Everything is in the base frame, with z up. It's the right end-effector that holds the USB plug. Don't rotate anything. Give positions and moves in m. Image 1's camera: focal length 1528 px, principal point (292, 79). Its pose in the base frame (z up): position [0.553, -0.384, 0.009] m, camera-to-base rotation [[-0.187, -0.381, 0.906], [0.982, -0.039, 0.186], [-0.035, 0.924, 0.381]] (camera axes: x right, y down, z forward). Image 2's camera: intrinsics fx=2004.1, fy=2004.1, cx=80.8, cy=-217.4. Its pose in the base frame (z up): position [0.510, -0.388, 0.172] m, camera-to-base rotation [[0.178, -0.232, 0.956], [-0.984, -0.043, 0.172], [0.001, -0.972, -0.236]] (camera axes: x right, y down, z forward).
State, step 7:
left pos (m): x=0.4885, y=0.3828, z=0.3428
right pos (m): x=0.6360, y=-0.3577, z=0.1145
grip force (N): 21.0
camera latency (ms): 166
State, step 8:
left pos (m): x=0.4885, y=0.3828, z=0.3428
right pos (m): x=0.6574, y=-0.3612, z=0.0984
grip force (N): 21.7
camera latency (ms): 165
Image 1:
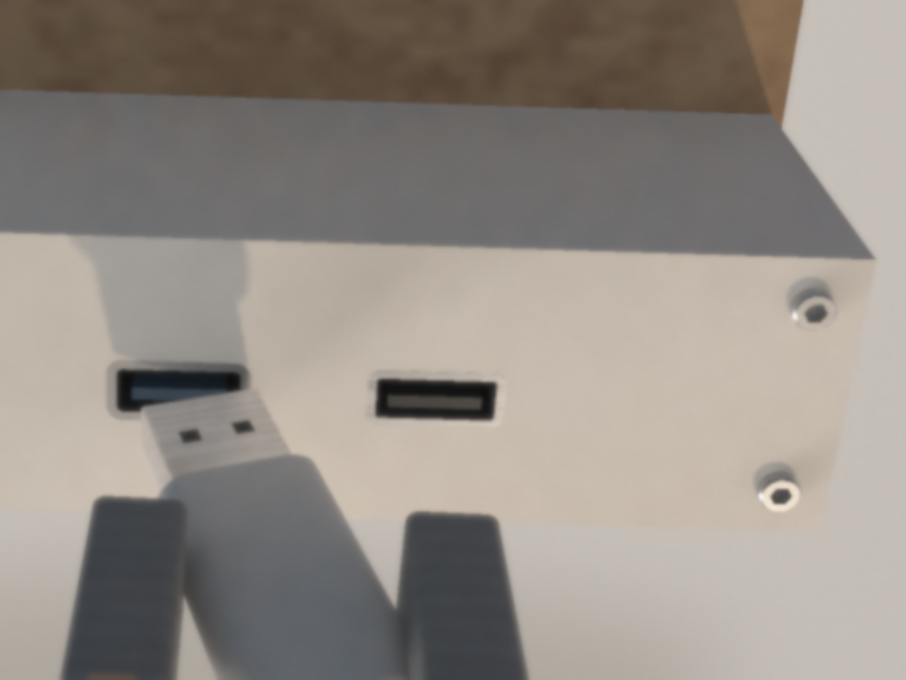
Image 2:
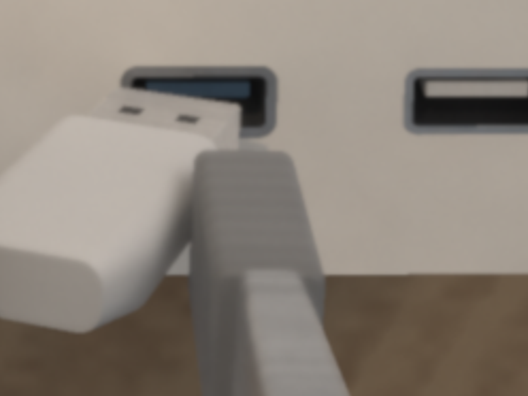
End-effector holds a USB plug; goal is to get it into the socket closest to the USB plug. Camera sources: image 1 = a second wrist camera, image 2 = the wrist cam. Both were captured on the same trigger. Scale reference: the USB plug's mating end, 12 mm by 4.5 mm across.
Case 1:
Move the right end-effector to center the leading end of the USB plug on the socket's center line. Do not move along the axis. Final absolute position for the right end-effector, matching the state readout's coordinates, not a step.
x=0.6578, y=-0.3634, z=0.0984
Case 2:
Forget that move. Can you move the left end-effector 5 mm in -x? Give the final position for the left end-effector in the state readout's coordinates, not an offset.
x=0.4835, y=0.3828, z=0.3428
